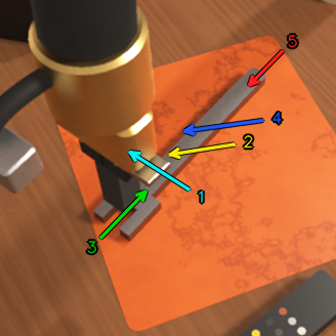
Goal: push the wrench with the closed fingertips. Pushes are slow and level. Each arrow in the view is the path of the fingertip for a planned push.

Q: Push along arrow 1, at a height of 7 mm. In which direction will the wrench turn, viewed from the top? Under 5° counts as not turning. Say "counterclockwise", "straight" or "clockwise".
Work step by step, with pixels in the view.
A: The push goes from (188, 189) to (130, 152).
In the view, it goes mostly left.
The center of mass is at (184, 151).
The push's line passes below the center of mass.
Pushing left, below the center of mass, turns it clockwise.
Answer: clockwise
